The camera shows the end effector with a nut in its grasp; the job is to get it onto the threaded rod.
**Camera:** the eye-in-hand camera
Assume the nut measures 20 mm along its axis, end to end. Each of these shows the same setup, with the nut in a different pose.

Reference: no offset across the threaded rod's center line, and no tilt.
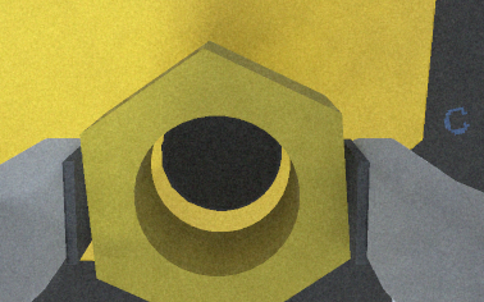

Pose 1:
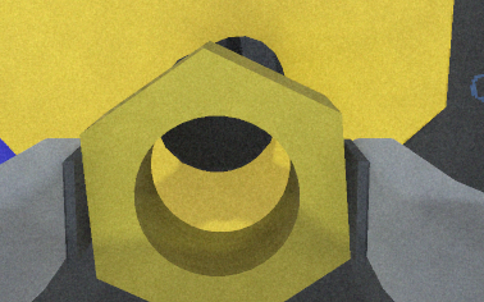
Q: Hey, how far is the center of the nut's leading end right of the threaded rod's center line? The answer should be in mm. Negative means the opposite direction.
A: 1.8
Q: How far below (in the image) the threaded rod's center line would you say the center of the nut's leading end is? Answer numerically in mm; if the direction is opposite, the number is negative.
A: 8.3
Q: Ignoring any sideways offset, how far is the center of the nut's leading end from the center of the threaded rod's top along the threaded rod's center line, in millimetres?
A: Can't tell exactly when looking along the axis: probably 1 to 15 mm. A look from the side would settle it.

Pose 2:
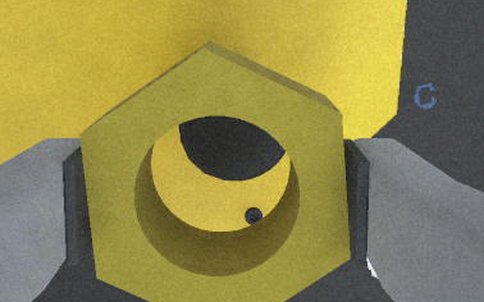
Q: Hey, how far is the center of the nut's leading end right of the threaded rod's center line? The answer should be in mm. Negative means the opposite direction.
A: -5.3
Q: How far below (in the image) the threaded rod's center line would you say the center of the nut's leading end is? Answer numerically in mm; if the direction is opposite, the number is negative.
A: 3.4
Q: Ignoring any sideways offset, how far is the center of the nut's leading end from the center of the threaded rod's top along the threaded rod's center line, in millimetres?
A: Can't tell exactly when looking along the axis: probably 12 to 27 mm. A look from the side would settle it.

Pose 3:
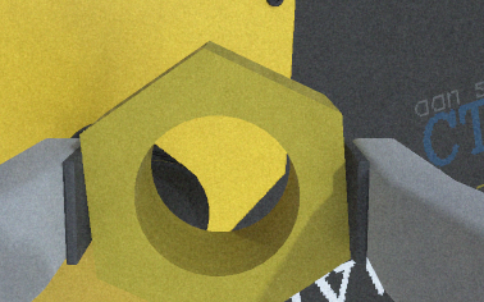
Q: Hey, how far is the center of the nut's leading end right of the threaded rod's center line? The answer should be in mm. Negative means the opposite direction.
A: 9.2
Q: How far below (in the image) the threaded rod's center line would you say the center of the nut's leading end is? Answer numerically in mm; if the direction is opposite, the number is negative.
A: -12.7
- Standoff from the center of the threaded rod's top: 12.1 mm

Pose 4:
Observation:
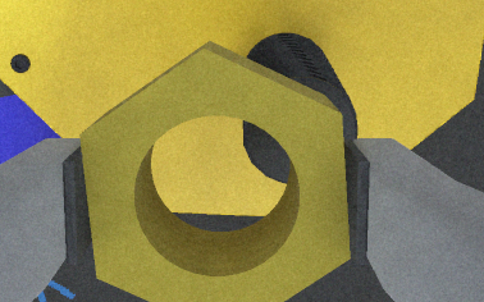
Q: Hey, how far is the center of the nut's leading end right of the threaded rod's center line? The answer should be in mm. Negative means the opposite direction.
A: -15.7
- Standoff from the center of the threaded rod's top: 16.7 mm

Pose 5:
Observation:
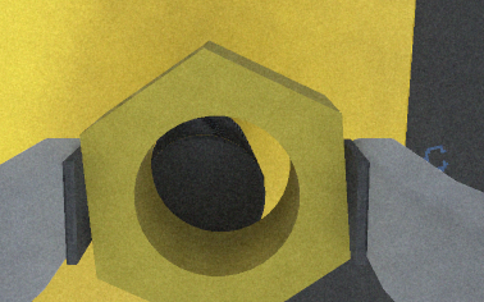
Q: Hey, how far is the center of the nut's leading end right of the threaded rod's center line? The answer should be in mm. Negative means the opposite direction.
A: 3.2
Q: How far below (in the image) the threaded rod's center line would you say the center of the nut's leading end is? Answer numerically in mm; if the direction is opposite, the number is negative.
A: -6.5
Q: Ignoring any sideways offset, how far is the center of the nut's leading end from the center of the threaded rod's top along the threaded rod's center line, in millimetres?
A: Can't tell exactly when looking along the axis: probably 0 to 11 mm. A look from the side would settle it.

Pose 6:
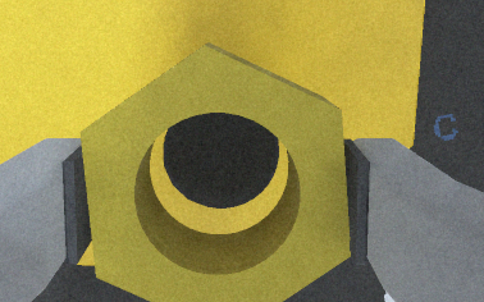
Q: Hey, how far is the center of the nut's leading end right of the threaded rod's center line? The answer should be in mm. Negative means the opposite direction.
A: -0.2
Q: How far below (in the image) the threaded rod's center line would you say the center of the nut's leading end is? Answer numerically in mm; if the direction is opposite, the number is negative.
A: 0.0
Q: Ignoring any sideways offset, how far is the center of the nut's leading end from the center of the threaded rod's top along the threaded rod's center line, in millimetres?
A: Can't tell exactly when looking along the axis: probably 9 to 23 mm. A look from the side would settle it.

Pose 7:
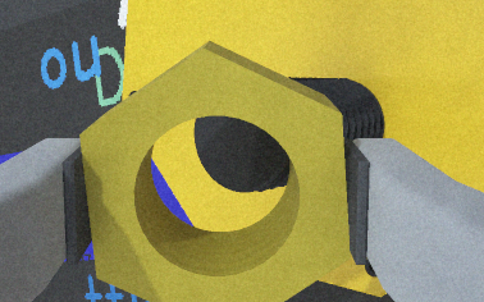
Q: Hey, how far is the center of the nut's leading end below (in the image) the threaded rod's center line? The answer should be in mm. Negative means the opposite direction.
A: 5.2
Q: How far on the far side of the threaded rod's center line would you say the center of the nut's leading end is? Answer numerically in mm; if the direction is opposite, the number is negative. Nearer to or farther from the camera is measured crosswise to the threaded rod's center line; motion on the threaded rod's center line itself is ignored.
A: -4.4
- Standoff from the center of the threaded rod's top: 13.5 mm
